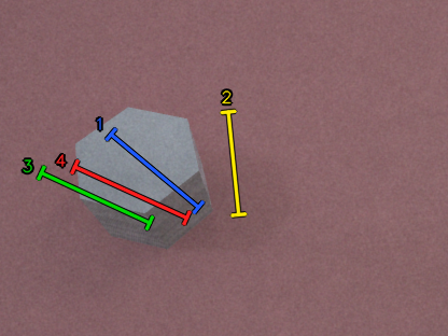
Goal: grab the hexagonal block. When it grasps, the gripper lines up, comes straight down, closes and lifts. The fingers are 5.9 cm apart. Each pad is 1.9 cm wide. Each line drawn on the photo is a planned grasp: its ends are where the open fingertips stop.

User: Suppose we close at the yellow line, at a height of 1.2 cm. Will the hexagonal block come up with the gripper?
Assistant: No.
